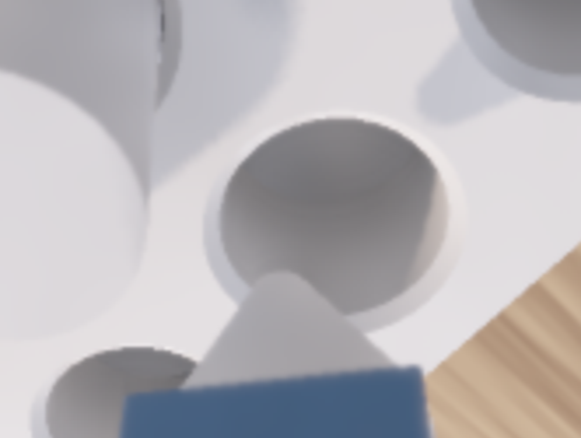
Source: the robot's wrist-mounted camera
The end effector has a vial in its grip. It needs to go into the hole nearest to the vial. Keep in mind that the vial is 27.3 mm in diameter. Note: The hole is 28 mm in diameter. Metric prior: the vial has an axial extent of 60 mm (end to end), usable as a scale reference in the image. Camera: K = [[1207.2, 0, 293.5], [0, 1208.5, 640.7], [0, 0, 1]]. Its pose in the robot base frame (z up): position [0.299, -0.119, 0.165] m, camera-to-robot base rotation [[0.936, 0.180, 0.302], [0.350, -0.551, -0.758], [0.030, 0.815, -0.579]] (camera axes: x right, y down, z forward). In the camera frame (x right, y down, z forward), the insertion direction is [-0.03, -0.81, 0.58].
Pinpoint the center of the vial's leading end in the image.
(280, 297)
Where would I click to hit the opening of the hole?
(334, 234)
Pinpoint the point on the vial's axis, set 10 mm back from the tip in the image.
(286, 354)
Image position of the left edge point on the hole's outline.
(219, 242)
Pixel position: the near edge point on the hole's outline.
(330, 127)
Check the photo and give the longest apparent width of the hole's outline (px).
232 px
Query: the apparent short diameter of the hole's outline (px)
197 px
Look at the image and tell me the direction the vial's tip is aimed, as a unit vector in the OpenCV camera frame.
[-0.07, -0.78, 0.62]
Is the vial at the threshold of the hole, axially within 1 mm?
No
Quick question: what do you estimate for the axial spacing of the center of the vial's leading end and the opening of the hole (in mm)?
15 mm
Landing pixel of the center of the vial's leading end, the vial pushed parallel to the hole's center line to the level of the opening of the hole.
(277, 216)
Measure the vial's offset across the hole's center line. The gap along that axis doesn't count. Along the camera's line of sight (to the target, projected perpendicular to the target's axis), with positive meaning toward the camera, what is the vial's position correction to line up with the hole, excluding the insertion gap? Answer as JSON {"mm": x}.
{"mm": -3}
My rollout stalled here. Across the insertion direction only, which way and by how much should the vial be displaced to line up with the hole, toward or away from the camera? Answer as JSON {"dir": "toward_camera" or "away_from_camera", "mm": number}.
{"dir": "away_from_camera", "mm": 3}
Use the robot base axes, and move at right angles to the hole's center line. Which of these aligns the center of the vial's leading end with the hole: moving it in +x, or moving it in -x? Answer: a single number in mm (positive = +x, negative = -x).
7
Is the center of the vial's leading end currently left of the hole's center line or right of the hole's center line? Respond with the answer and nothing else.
Left
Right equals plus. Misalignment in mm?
-7 mm
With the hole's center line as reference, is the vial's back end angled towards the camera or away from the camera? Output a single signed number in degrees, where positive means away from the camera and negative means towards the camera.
-3
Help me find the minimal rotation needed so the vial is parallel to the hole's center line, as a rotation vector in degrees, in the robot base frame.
[3, -1, 0]
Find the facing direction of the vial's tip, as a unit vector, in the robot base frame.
[-0.02, -0.06, -1.00]
